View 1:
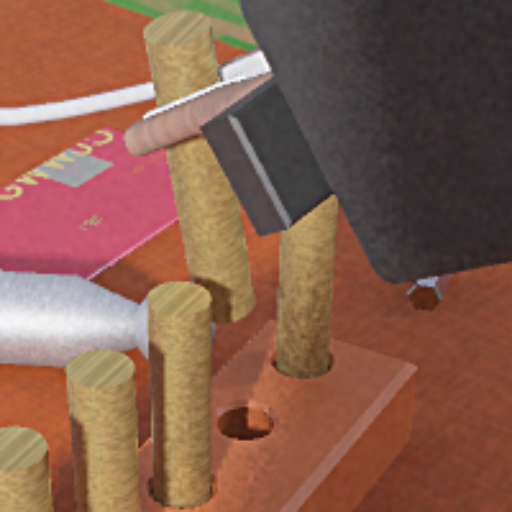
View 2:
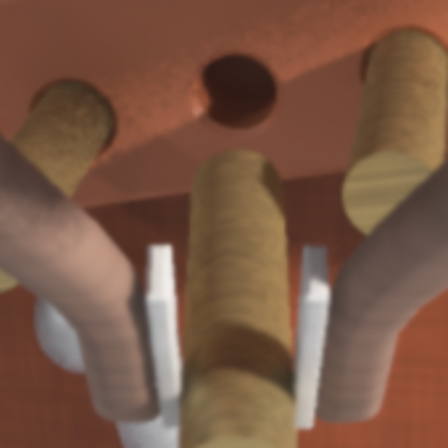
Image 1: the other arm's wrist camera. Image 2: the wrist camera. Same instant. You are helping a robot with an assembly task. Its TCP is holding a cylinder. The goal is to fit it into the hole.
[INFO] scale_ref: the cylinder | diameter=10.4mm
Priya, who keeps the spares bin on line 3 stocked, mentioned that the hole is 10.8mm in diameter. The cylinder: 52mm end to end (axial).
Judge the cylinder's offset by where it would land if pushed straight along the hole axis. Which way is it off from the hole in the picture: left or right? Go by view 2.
Right
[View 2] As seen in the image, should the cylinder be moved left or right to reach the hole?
Left
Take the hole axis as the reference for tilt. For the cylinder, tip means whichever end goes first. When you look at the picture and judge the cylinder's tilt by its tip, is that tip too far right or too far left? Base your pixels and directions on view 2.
The tip is too far left.
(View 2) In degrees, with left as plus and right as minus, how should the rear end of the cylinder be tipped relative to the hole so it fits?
+9°
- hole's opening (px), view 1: (245, 419)
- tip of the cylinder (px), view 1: (225, 305)
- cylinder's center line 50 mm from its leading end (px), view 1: (179, 39)
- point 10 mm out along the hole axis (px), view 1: (246, 376)
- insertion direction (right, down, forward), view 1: [0.00, 0.75, 0.67]
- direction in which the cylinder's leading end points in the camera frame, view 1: [0.15, 0.69, 0.71]
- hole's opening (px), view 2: (235, 94)
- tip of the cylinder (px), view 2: (237, 189)
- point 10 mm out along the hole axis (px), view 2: (223, 123)
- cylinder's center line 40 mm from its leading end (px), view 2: (237, 399)
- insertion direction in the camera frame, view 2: [0.15, -0.59, 0.79]
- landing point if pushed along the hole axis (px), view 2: (267, 105)
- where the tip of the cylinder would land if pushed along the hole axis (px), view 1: (225, 427)
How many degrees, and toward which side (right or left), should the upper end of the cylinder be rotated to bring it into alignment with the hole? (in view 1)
8° to the right
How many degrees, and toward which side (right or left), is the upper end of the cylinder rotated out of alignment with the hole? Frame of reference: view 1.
8° to the left
